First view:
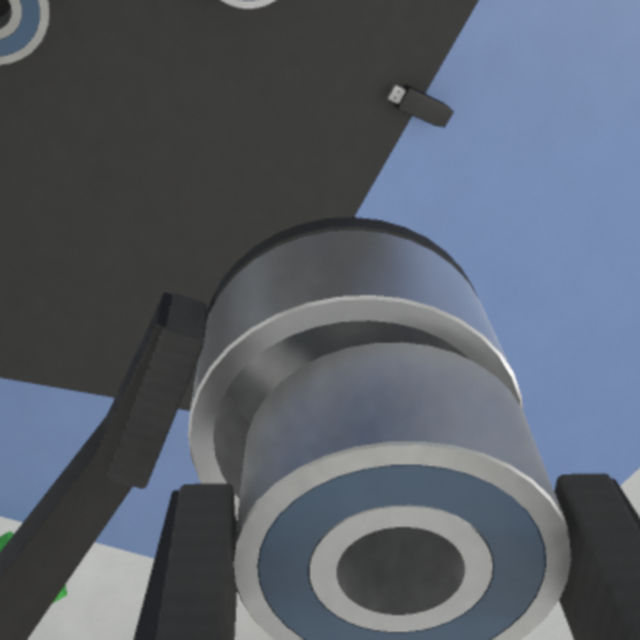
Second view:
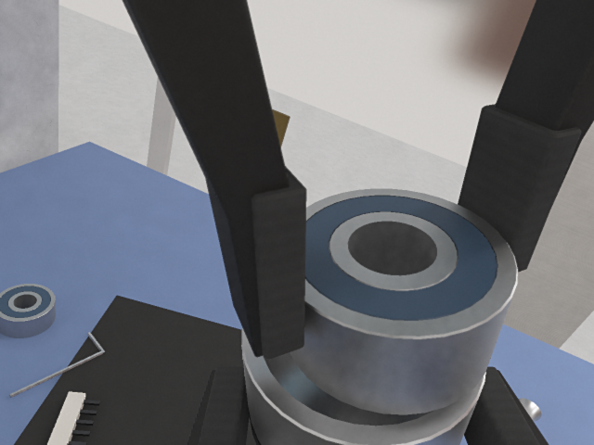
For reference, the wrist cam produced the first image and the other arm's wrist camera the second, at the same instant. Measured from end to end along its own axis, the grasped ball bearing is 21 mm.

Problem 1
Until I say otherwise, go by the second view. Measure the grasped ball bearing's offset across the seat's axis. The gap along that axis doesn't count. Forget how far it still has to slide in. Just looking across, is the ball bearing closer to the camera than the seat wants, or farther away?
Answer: farther away
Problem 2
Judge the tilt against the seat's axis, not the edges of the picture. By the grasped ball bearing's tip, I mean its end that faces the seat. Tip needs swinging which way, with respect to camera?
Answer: Toward the camera.
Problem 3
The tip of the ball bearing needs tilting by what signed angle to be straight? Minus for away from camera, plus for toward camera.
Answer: +2°
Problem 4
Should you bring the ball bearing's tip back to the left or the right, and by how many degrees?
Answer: The left, 2°
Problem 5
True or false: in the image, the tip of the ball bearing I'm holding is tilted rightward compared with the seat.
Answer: True
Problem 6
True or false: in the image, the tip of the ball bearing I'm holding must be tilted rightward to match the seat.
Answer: False
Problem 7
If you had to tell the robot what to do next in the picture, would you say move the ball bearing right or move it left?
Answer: I'd say move it left.
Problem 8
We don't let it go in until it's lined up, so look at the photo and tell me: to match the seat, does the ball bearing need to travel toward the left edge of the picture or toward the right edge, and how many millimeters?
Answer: Toward the left edge, 4.7 mm
